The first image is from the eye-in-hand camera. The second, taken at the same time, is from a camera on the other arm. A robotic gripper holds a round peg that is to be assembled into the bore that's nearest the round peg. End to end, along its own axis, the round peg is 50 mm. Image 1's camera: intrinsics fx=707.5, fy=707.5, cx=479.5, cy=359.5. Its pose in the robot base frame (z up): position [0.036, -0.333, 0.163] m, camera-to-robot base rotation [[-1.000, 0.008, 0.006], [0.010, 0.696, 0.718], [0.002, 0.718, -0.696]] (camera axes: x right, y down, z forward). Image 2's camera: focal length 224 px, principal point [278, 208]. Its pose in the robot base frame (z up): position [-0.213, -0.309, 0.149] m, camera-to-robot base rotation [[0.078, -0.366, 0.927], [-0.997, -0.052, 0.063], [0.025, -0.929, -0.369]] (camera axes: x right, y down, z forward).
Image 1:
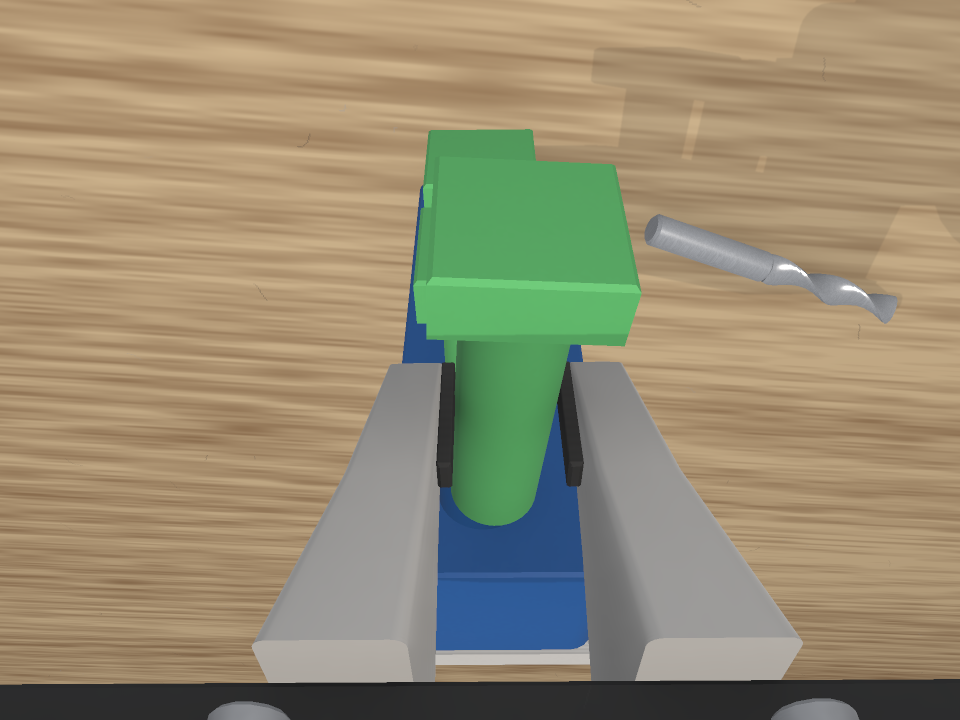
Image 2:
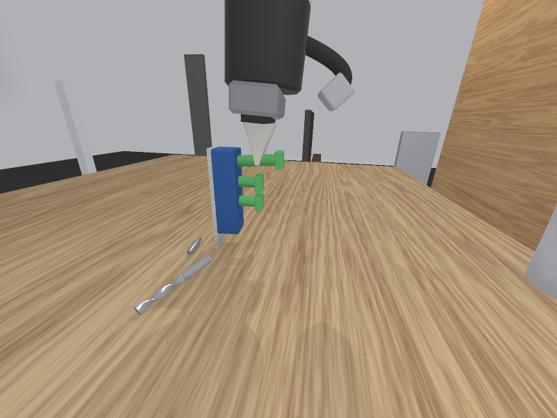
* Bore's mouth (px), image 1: [483, 489]
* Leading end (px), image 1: [493, 486]
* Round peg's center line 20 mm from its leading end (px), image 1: [504, 406]
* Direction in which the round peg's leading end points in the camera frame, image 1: [-0.05, 0.64, 0.77]
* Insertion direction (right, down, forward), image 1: [0.01, 0.70, 0.72]
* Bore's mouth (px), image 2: [238, 160]
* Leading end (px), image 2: [239, 161]
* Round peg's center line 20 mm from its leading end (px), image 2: [256, 160]
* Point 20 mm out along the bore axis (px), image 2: [256, 161]
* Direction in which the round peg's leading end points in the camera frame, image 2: [-0.99, 0.00, 0.15]
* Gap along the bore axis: 1 mm
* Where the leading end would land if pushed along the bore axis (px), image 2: [238, 161]
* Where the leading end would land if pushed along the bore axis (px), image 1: [493, 489]
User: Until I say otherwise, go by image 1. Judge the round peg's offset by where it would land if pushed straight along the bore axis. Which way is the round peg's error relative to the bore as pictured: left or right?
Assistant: Right
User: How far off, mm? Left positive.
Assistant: -2 mm
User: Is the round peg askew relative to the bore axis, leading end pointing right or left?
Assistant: Left
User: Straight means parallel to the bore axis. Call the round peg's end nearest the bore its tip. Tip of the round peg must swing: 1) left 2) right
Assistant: 2
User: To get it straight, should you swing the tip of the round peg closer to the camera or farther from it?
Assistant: closer
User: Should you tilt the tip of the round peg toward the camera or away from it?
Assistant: toward
